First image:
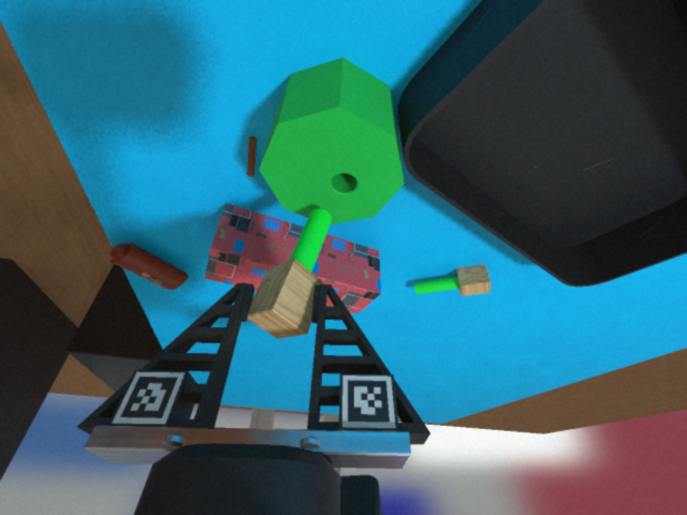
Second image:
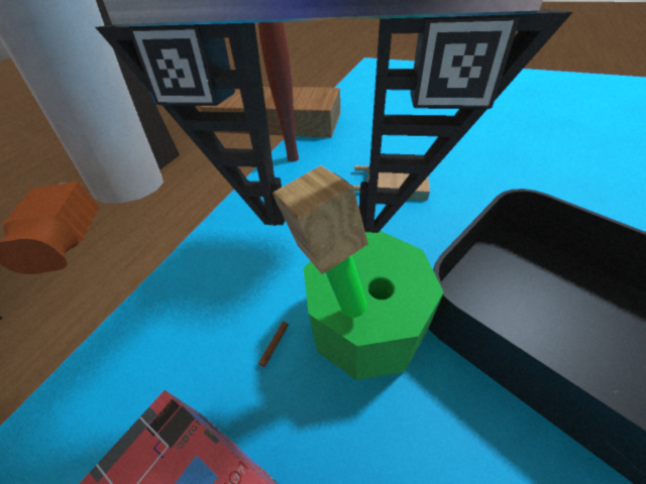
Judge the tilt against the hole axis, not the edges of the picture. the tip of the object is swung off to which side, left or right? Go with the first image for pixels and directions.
right
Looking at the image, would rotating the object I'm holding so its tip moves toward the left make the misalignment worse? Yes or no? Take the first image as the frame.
No
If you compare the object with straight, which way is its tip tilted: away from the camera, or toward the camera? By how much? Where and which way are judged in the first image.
Away from the camera, 2 degrees
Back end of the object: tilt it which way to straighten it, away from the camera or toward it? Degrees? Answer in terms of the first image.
Away from the camera, 2°
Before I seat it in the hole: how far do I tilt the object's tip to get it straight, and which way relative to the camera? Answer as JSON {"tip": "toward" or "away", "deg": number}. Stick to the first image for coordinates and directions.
{"tip": "toward", "deg": 2}
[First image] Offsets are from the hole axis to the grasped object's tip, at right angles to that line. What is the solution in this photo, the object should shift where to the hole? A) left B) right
B
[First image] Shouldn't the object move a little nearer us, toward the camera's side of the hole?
Yes
